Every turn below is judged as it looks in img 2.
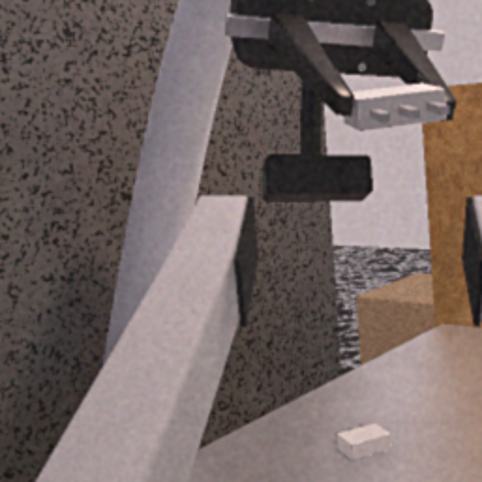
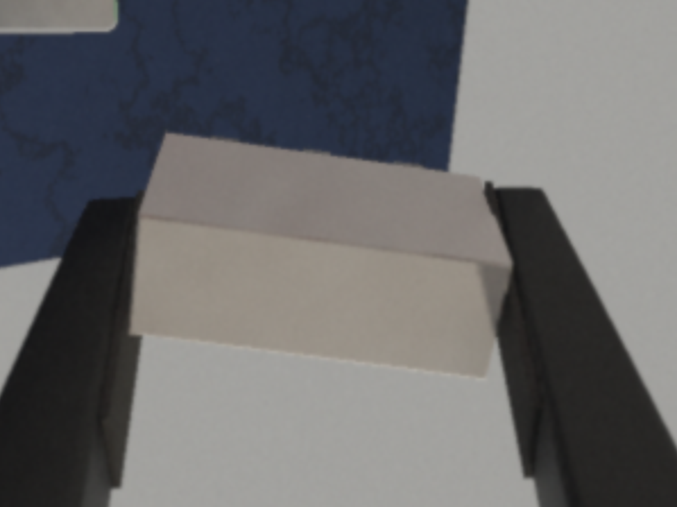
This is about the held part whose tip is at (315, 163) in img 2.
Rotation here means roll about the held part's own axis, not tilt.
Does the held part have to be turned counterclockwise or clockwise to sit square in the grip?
counterclockwise
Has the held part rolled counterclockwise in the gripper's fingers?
no
